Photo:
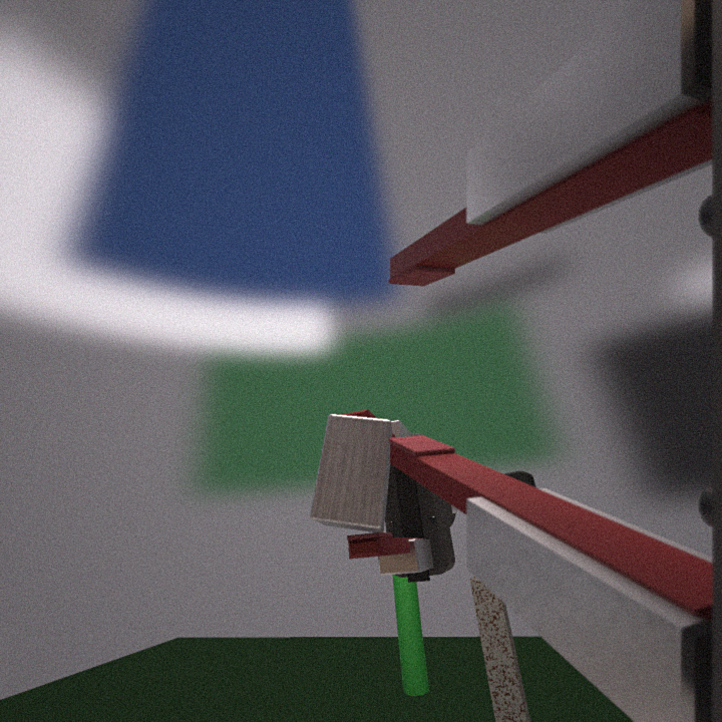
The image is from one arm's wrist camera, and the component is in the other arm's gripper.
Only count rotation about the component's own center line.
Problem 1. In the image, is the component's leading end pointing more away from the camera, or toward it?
Toward

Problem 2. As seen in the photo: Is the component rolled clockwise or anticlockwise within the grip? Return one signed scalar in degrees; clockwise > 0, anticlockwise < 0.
+12

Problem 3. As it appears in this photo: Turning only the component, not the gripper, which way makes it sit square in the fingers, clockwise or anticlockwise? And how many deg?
Anticlockwise, 12 degrees

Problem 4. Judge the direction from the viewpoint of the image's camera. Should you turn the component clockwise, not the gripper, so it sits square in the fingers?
No
